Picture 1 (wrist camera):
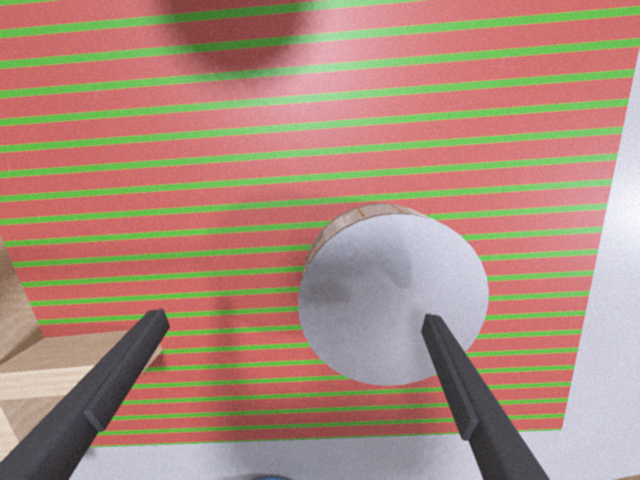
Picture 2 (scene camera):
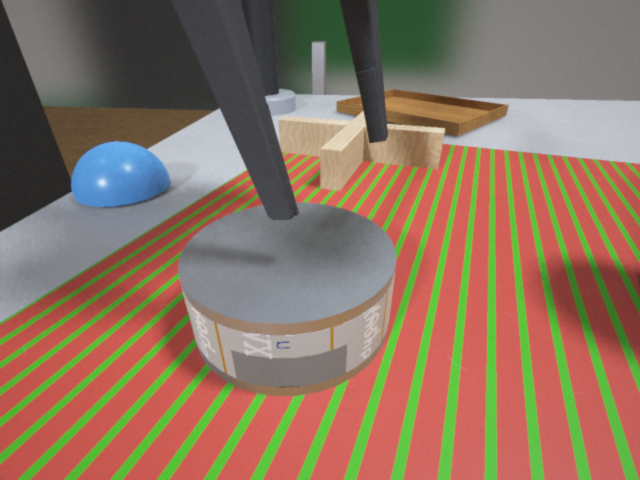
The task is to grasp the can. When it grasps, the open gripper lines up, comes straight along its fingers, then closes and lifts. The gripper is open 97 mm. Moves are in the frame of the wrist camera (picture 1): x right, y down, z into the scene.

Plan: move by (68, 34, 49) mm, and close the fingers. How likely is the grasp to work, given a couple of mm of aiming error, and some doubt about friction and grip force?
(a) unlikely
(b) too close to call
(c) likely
a

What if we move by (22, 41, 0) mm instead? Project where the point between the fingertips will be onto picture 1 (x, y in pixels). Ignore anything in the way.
(353, 427)

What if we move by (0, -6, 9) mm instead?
(296, 298)

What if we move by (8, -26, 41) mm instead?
(317, 247)
